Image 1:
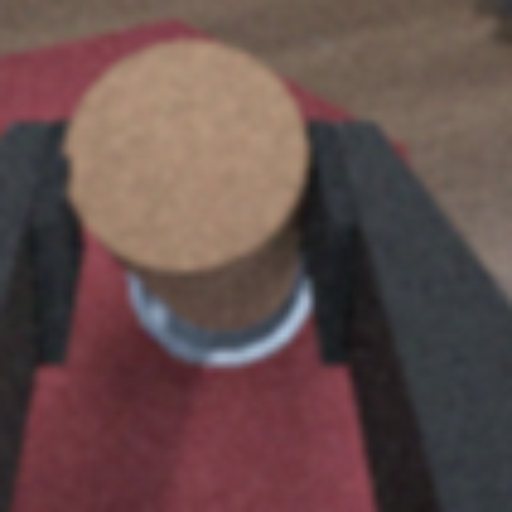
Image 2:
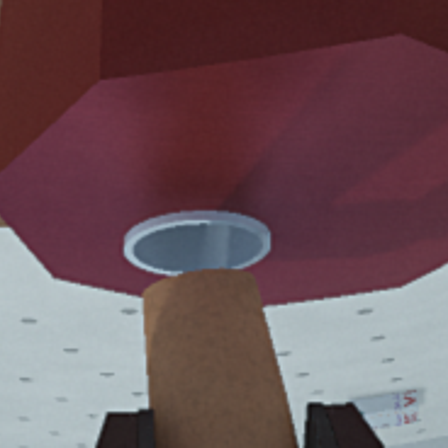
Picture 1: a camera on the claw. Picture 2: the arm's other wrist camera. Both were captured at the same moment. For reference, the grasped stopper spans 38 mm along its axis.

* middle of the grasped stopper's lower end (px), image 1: (223, 257)
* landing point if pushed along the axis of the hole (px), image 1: (222, 271)
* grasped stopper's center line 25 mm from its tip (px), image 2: (224, 440)
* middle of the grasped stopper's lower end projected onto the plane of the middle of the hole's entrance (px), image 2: (197, 249)
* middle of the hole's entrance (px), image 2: (197, 249)
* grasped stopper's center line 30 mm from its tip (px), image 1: (195, 181)
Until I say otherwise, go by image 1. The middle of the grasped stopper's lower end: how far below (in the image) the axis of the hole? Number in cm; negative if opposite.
0.01
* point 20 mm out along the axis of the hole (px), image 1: (226, 228)
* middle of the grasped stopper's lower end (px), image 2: (199, 290)
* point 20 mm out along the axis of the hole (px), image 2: (201, 366)
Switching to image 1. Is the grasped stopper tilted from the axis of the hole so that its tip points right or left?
right
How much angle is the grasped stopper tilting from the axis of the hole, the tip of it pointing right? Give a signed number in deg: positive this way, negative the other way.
6.6
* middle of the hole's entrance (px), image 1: (222, 271)
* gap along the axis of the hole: 0.71 cm
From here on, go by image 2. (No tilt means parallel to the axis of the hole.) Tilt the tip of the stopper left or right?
Right
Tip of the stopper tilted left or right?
Left
